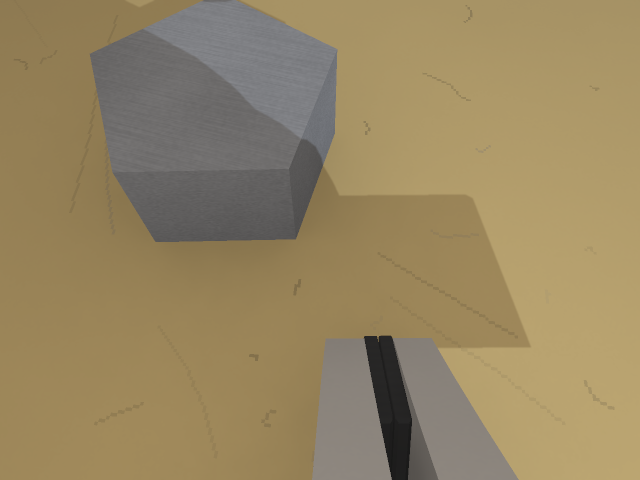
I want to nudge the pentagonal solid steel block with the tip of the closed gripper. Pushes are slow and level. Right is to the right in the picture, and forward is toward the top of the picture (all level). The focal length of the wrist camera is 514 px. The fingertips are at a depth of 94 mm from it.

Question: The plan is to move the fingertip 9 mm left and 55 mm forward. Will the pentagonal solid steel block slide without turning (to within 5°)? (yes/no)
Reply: no

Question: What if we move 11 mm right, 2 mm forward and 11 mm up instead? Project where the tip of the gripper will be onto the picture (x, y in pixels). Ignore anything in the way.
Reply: (447, 336)
